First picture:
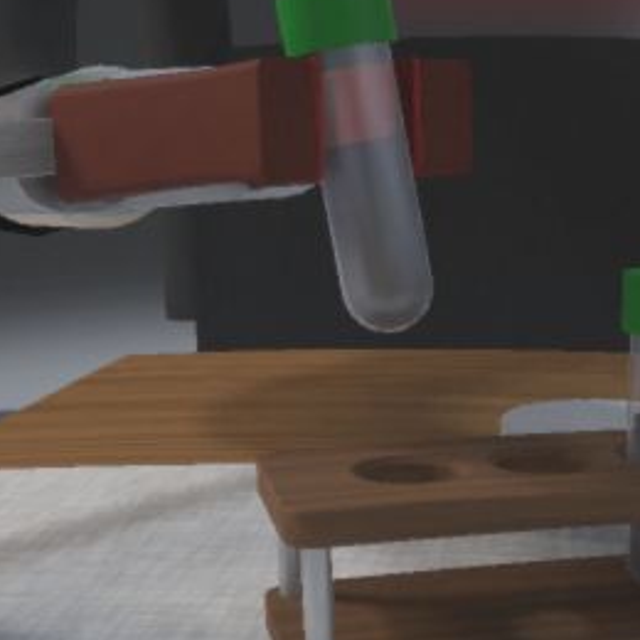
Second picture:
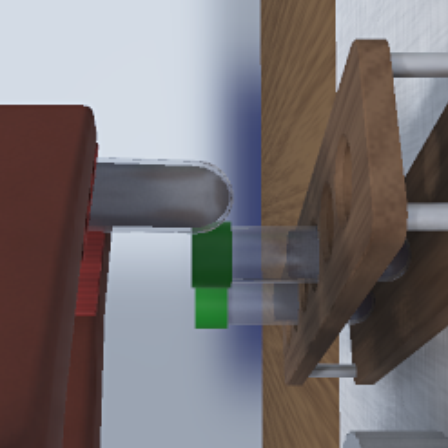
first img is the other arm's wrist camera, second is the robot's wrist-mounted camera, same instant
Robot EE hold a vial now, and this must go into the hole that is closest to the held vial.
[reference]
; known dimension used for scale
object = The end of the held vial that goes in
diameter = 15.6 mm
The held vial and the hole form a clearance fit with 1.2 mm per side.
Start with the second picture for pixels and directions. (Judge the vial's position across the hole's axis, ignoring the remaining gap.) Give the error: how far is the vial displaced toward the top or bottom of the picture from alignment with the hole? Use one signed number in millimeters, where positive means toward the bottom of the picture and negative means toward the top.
+3.5 mm
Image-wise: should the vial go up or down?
Up
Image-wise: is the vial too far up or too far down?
Too far down
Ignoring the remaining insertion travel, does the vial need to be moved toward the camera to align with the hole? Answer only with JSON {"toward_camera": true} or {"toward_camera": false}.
{"toward_camera": false}
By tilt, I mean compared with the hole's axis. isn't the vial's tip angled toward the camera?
no
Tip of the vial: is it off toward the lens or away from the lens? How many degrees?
Away from the lens, 9°
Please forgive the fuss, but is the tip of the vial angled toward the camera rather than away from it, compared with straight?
No
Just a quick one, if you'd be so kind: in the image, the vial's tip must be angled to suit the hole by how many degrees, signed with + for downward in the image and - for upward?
-2°
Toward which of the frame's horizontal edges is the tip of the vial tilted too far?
Toward the bottom edge
